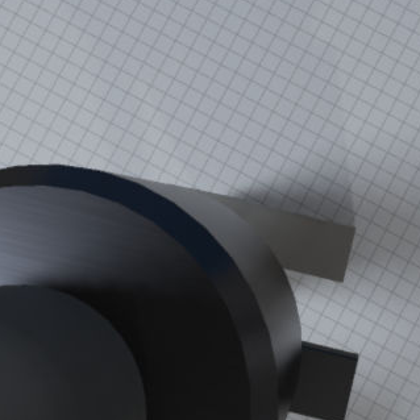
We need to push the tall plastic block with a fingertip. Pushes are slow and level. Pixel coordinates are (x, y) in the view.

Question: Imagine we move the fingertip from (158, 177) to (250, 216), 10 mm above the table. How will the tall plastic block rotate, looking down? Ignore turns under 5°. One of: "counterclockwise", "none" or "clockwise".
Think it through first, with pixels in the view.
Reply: In the view, it goes mostly right.
The center of mass is at (272, 231). Projected to the push's height, it's at (281, 230).
The push's line passes through the center of mass.
Pushing right, through the center of mass, slides it with almost no turn.
Answer: none
